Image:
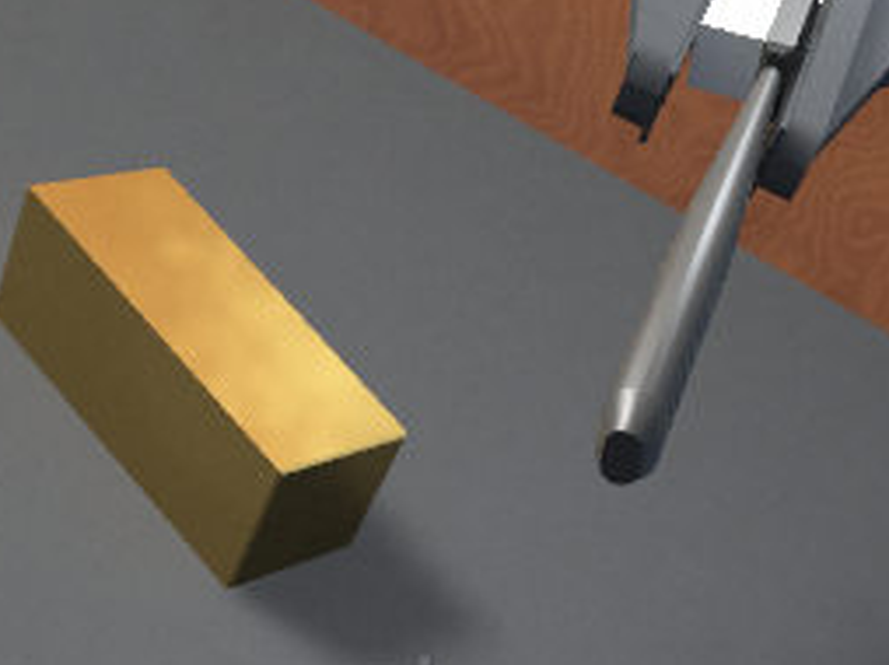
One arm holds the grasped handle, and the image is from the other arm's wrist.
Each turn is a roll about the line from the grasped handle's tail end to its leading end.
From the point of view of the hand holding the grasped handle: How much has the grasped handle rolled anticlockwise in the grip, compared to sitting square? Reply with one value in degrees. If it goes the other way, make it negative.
-12
